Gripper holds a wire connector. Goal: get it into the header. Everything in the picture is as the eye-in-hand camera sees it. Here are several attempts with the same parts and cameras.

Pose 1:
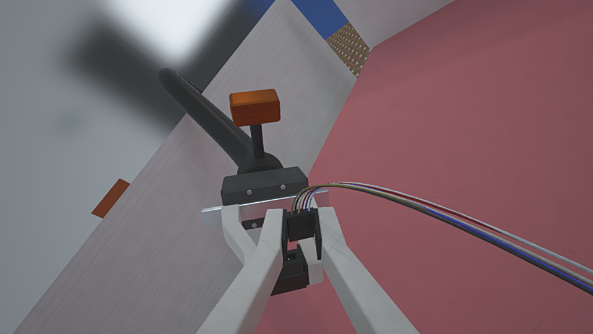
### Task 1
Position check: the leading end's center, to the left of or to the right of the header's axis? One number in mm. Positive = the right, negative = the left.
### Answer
10.9
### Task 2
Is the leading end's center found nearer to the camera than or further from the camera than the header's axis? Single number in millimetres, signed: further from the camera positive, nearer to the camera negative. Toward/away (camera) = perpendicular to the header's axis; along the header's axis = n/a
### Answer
2.3
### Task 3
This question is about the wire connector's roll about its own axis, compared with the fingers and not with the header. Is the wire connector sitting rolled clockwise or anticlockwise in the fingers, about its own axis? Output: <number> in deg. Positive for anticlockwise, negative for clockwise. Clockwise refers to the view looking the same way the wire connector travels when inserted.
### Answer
16
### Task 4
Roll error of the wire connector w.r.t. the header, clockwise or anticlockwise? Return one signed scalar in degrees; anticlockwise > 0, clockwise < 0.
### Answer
3

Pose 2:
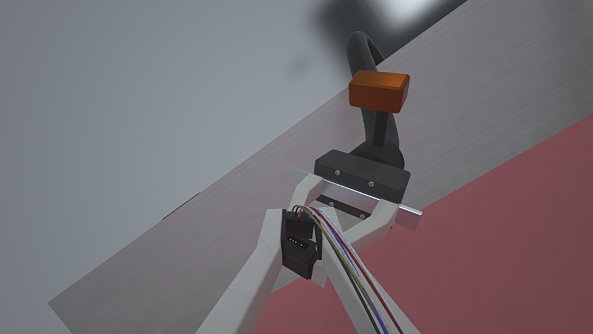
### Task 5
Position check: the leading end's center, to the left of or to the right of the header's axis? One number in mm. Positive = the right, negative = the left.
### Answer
1.9
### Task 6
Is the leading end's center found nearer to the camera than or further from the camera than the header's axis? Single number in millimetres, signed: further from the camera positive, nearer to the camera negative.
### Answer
-1.1
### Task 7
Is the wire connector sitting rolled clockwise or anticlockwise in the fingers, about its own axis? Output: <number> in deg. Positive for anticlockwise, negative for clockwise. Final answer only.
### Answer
-11
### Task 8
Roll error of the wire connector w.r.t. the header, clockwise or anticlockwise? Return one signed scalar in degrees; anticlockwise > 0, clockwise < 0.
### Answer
23

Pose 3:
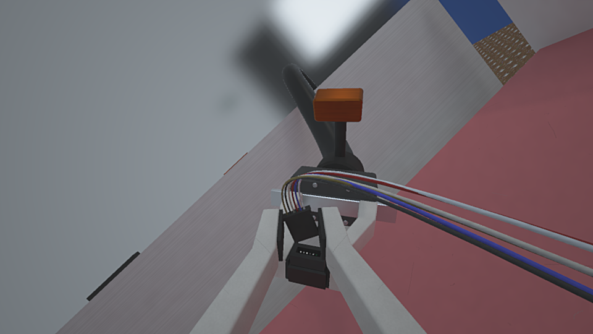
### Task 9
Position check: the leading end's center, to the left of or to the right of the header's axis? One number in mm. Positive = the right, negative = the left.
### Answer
-0.7
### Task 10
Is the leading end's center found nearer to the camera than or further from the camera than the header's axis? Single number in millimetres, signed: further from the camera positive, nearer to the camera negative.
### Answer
-2.0
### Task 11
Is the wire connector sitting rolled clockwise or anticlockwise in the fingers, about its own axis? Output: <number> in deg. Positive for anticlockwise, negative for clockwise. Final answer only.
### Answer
1
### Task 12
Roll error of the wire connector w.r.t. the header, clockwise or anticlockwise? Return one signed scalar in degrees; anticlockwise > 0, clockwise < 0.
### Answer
18

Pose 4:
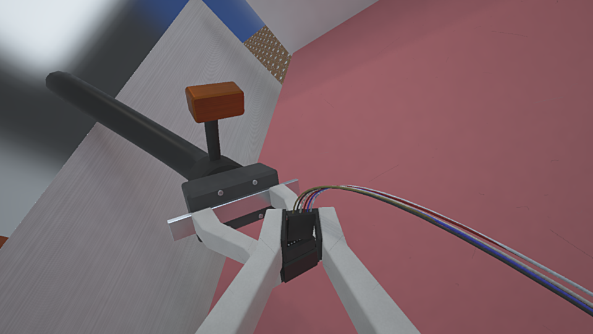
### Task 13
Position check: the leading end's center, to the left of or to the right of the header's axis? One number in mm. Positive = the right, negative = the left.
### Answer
1.9
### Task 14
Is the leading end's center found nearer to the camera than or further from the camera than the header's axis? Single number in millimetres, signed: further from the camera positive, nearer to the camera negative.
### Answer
-1.5
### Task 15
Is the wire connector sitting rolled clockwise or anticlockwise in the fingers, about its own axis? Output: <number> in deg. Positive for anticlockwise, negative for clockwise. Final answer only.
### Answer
14
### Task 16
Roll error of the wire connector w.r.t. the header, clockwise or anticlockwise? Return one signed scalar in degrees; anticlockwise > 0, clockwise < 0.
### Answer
-18

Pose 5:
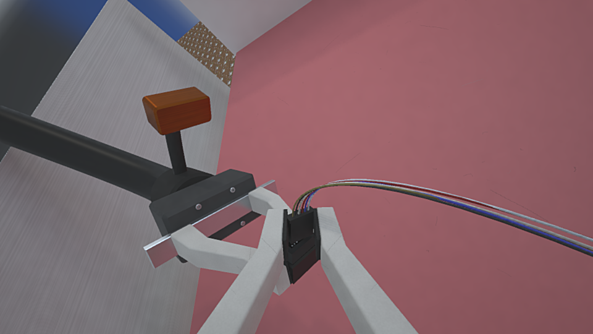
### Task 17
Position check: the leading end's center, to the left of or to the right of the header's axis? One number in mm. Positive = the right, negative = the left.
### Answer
1.6
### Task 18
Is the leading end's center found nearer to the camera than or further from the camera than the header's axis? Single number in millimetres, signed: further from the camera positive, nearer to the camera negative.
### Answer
-1.4
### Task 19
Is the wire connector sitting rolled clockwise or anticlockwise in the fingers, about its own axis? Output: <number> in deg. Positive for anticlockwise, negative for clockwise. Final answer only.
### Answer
30
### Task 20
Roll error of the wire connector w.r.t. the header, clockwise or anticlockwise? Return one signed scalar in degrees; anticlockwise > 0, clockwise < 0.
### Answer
-15

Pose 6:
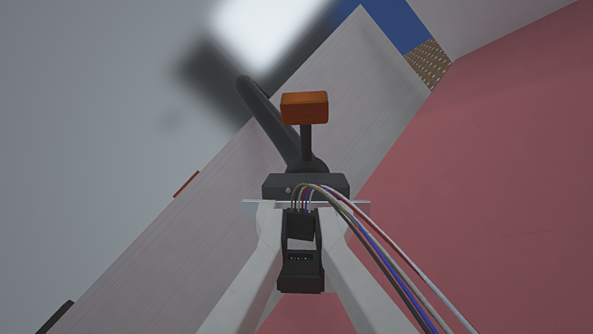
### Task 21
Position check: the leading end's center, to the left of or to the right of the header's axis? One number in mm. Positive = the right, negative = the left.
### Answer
0.9
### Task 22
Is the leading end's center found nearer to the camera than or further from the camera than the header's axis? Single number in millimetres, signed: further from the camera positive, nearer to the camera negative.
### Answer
4.9
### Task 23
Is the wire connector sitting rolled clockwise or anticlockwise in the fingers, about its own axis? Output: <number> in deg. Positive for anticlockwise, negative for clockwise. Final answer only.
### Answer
-14
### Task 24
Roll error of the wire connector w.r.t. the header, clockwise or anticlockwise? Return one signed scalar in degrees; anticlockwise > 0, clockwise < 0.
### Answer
-10

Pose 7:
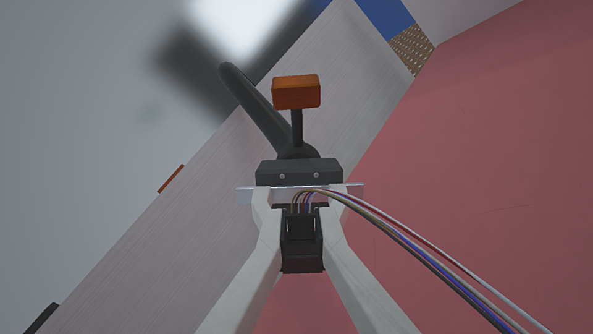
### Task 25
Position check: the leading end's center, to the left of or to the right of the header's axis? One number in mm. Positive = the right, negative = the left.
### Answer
0.0
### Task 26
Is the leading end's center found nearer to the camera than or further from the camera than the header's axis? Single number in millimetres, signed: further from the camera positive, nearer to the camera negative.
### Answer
0.0
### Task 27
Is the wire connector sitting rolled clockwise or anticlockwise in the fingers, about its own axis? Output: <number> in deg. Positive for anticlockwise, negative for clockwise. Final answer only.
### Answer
0
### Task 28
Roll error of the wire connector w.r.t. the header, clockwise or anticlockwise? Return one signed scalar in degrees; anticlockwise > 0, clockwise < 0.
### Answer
0

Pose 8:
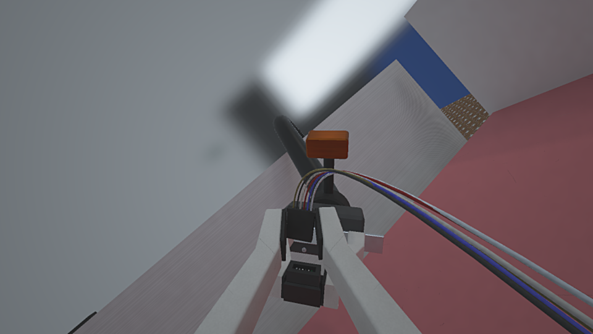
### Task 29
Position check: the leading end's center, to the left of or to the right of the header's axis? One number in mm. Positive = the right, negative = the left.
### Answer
-3.4
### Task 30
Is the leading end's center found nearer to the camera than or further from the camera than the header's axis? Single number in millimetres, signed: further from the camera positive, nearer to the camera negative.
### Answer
-11.6
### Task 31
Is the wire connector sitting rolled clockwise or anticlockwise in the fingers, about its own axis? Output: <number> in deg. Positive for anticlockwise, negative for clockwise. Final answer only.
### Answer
-13
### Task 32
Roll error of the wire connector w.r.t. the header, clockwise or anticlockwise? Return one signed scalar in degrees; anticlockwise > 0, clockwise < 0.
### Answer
0
